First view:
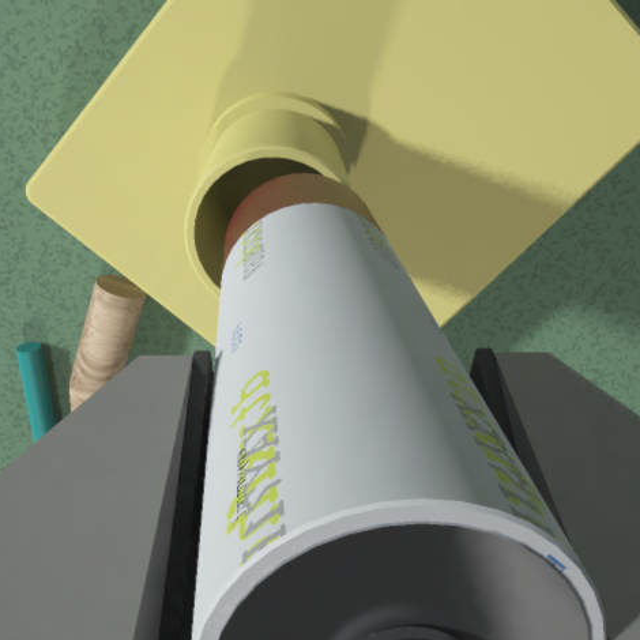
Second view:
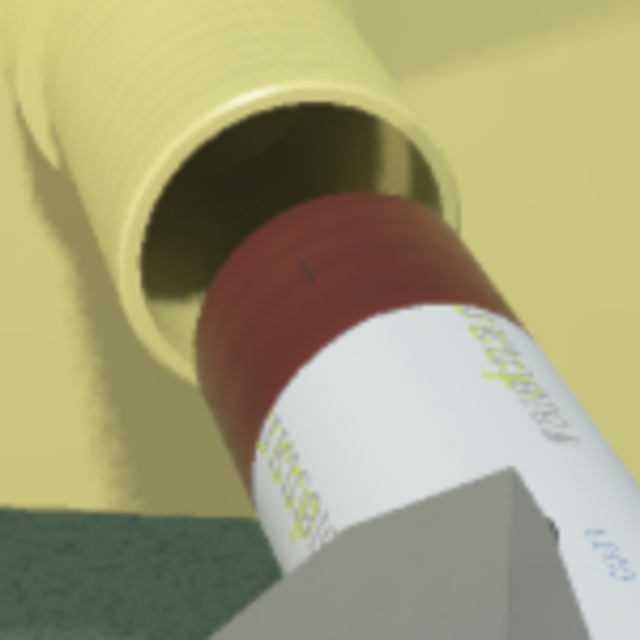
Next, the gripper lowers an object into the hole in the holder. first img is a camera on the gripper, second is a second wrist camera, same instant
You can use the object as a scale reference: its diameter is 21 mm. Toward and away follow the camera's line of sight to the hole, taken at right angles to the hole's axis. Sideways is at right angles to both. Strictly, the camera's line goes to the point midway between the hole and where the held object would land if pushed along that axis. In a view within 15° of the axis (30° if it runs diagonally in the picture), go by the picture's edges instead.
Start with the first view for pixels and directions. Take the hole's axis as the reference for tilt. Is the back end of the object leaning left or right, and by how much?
Right, 3°
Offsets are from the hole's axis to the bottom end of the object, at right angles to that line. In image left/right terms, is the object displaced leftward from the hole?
No
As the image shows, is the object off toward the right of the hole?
Yes
